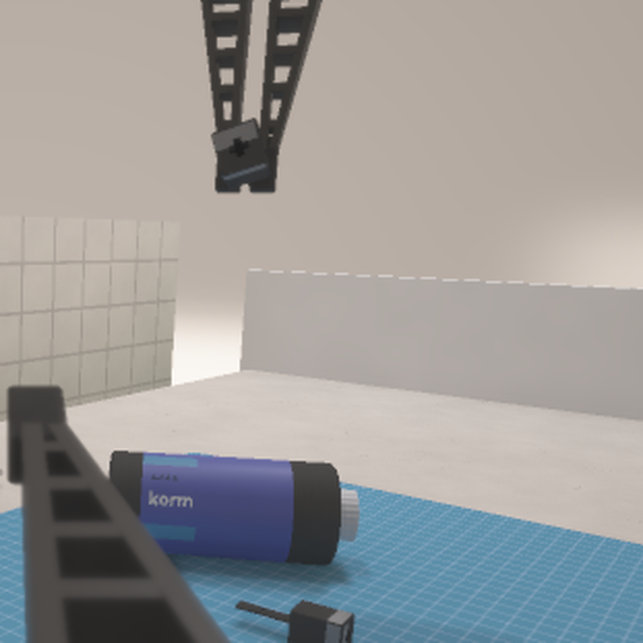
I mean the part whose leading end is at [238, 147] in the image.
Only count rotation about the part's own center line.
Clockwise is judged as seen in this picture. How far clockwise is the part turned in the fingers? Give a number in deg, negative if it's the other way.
-19

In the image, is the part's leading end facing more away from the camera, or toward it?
Toward

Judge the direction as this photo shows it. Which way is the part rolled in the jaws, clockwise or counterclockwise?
Counterclockwise
